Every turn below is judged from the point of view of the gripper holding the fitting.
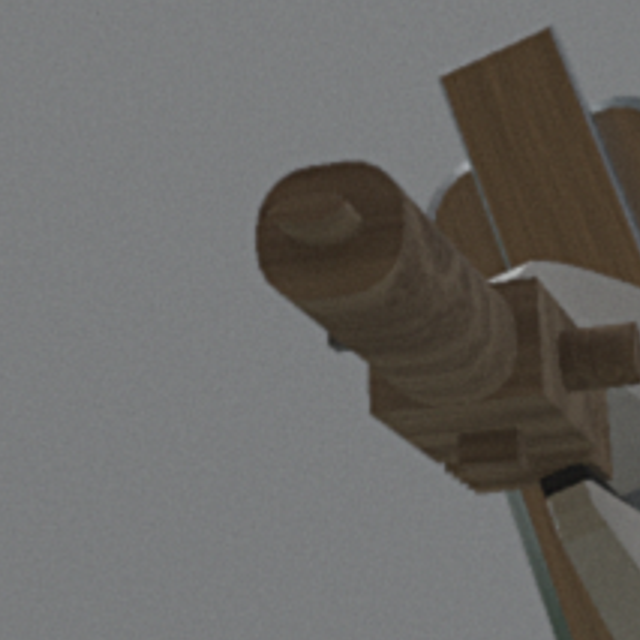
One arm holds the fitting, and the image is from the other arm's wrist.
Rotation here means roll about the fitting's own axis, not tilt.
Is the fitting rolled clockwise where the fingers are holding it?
no
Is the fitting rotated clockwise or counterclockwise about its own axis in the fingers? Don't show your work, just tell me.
counterclockwise
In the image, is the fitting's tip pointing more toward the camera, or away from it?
toward
